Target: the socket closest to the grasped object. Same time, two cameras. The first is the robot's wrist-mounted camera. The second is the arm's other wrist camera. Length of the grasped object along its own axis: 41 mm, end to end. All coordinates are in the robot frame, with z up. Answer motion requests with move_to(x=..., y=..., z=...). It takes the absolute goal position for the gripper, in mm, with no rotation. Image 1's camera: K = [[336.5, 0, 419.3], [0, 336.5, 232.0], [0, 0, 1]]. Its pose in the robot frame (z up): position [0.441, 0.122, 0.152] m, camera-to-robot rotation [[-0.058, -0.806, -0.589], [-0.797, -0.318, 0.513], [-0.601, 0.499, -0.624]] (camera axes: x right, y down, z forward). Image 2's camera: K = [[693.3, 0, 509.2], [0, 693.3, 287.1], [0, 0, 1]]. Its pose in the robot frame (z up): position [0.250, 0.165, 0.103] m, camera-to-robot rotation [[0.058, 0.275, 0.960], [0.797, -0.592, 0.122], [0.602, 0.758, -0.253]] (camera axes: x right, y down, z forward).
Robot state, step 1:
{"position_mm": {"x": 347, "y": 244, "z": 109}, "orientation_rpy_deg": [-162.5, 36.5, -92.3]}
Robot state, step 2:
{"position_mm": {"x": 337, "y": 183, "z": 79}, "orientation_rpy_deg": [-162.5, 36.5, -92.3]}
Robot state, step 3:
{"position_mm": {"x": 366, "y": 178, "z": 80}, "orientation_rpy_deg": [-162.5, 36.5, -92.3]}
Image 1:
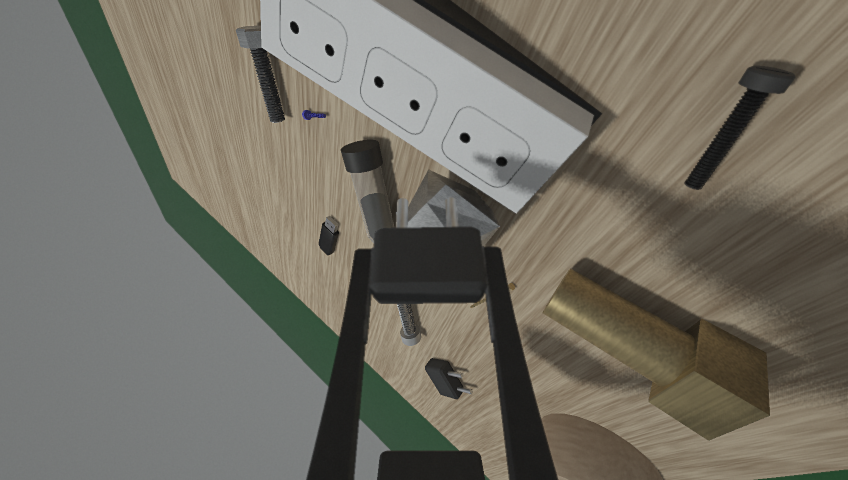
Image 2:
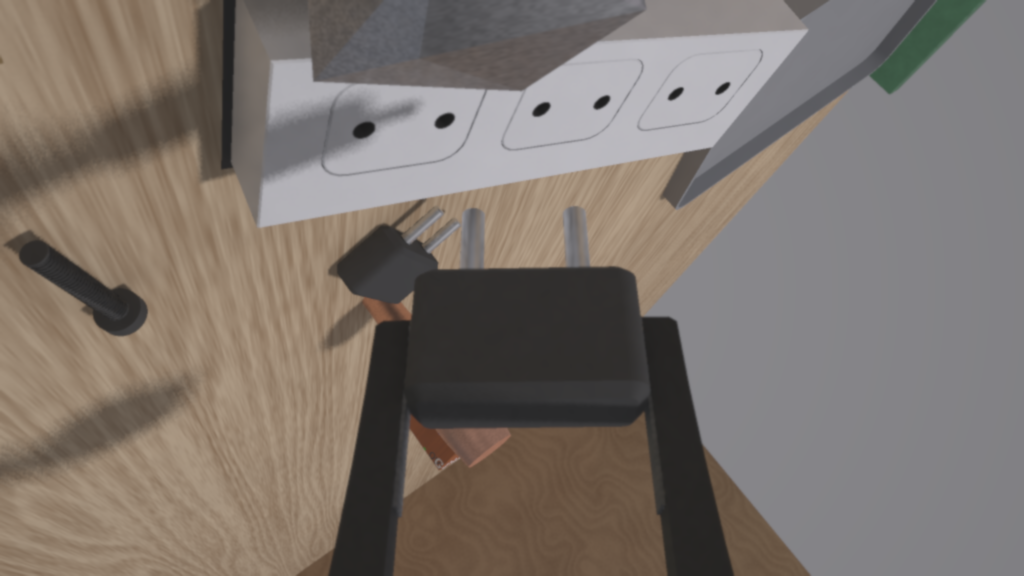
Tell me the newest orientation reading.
[-162.5, 36.5, -92.3]
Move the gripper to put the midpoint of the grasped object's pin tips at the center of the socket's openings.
move_to(x=376, y=172, z=45)
